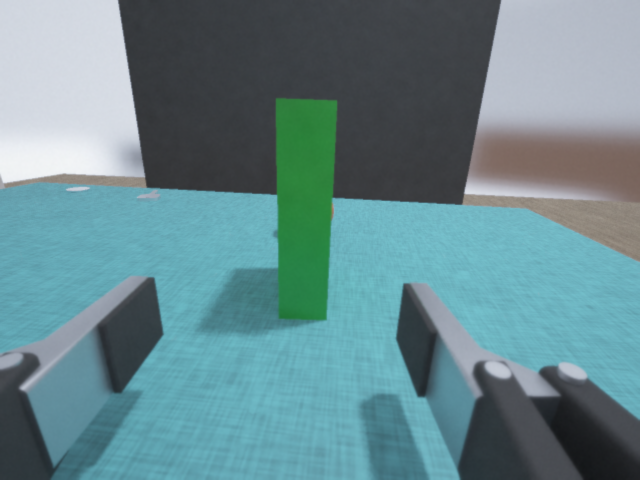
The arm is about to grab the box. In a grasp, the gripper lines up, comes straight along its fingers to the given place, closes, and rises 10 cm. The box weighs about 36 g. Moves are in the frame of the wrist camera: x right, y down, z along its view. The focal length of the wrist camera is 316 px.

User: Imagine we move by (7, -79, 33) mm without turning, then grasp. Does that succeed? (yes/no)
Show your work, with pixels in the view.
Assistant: Open fingertips: (213, 110) and (395, 116)
Their height above the table: 95 mm
Way in: clear.
The fingers overlap it by 17 mm from their tips.
Width at the pads: 23 mm
Once gripped, the pads press on it head-on.
Weight: about 36 g
Center of mass: (307, 206)
The pads can hold that.
Answer: yes

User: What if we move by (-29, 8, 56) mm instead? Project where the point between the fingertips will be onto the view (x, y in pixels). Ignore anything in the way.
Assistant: (236, 300)

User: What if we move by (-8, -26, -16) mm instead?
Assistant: (246, 229)
